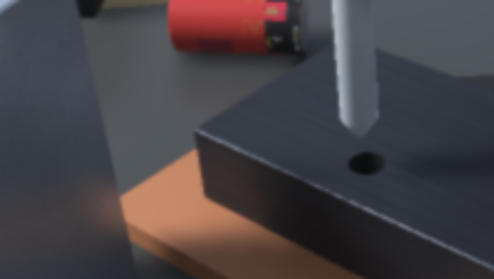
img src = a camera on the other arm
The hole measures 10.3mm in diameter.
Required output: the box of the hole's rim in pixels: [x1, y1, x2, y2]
[347, 152, 385, 175]
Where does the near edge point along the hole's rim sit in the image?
(367, 175)
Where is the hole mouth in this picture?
(366, 163)
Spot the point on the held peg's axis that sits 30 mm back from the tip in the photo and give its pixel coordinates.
(354, 35)
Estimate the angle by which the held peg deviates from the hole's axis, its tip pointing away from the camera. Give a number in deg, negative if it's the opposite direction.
2
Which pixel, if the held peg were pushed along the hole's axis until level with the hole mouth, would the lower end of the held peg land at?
(361, 169)
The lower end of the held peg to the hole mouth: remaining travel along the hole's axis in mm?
11.6 mm
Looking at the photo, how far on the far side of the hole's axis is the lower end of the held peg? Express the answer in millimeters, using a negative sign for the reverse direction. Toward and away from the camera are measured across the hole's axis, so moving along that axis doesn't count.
-2.6
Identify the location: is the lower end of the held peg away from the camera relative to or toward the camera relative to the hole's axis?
toward
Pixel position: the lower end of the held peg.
(360, 134)
